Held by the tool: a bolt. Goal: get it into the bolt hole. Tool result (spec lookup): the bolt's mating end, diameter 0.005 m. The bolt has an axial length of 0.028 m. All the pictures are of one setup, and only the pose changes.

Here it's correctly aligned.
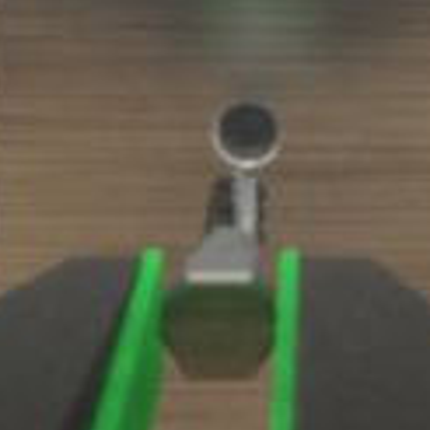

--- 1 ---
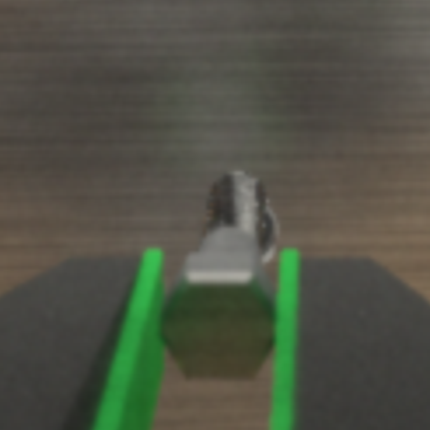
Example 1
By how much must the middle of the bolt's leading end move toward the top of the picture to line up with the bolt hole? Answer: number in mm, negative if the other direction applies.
-7.0

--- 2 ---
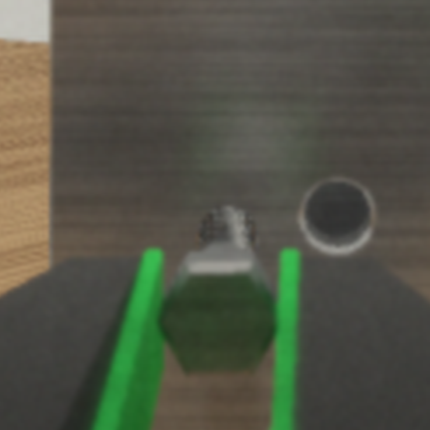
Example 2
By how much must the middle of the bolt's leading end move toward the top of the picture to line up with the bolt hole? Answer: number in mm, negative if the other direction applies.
0.5

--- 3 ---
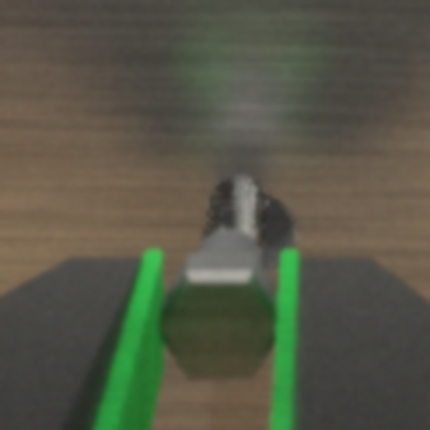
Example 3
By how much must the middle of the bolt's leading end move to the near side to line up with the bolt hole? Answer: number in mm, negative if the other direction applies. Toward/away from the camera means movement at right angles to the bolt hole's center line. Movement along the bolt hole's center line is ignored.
-2.6

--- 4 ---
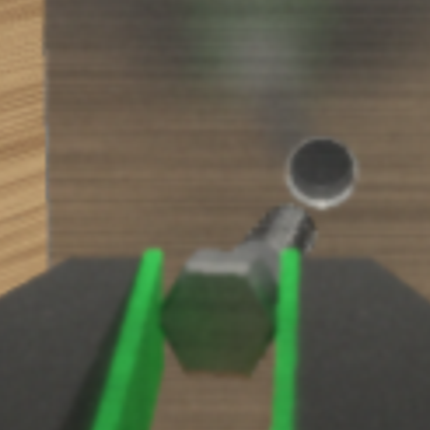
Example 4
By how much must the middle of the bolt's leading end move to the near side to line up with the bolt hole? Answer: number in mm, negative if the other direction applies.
1.4

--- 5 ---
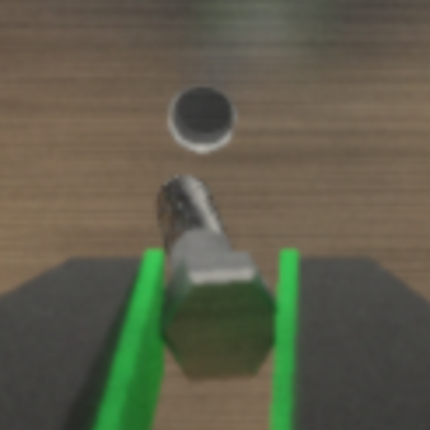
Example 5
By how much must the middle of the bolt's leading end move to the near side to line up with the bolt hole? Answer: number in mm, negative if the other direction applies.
1.5

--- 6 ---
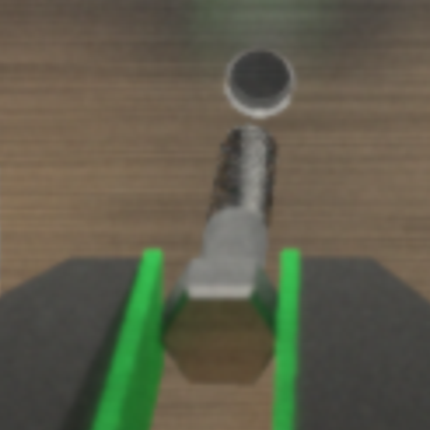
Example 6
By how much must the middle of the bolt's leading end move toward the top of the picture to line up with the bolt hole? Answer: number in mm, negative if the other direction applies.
1.1

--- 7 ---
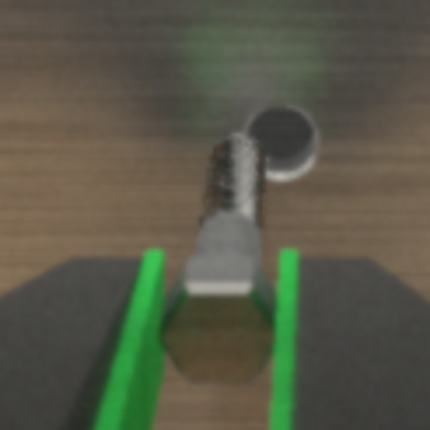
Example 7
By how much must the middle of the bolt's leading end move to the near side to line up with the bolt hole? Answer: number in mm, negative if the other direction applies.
1.3
